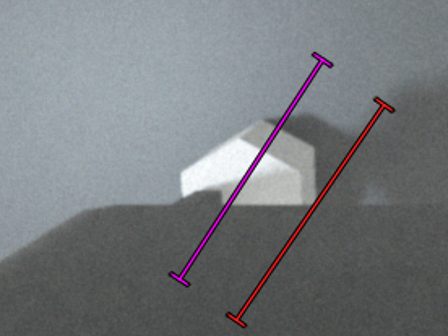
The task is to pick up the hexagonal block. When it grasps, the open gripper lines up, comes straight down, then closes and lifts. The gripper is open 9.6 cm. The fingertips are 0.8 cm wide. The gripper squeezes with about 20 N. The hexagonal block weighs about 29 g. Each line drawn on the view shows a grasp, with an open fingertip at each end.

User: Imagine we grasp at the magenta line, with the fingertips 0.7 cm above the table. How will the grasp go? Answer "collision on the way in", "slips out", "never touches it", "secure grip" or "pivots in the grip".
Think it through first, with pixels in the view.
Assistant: Open fingertips: [179, 279] and [322, 59]
Way in: clear.
The fingers overlap it by 2.1 cm from their tips.
Width at the pads: 3.6 cm
Once gripped, the pads press on it about 5° from head-on.
Weight: about 29 g
Center of mass: [254, 189], 0.5 cm horizontally from the middle of where it's gripped
The pads can hold that.
Answer: secure grip
